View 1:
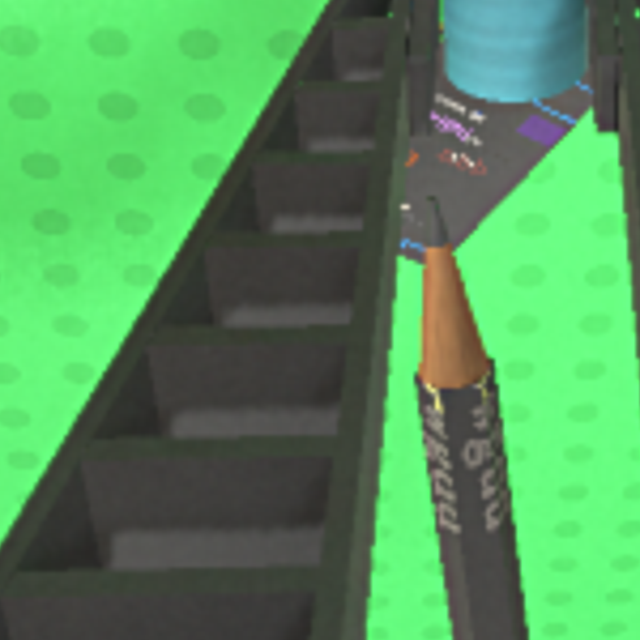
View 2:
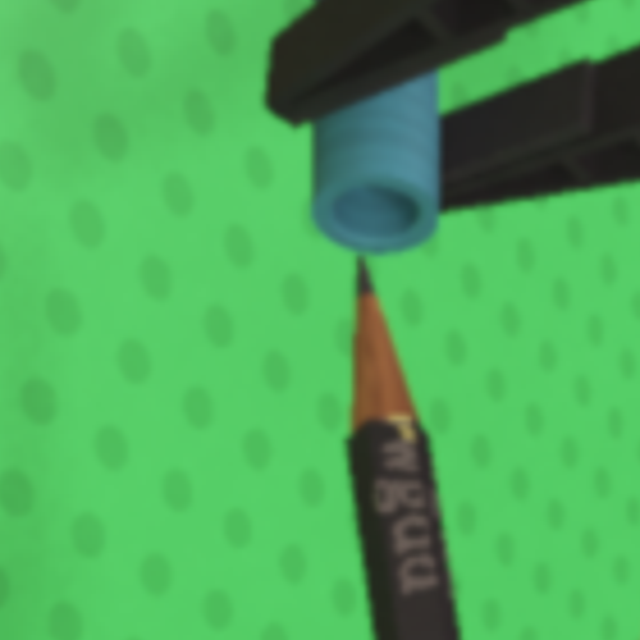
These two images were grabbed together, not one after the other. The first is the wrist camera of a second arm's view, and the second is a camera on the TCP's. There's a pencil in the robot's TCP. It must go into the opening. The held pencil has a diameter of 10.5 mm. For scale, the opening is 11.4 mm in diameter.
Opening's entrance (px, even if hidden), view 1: x=516, y=66
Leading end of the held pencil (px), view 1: x=431, y=197
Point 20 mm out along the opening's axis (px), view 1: x=519, y=202
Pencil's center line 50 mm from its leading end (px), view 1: x=476, y=531
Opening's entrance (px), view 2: x=375, y=216
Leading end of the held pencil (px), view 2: x=360, y=258
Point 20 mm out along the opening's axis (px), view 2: x=376, y=351
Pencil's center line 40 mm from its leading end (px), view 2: x=404, y=555
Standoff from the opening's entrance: 14.7 mm
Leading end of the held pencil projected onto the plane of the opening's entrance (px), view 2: x=360, y=155
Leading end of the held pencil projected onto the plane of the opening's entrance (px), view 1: x=426, y=94
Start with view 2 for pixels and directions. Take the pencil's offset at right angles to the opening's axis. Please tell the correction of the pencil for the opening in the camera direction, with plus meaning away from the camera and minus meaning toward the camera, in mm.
+12.2 mm
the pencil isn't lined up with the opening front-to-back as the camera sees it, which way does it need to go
back, away from the camera
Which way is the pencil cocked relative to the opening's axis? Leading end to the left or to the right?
Left
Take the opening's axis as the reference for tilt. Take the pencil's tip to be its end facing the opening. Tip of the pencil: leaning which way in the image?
Left
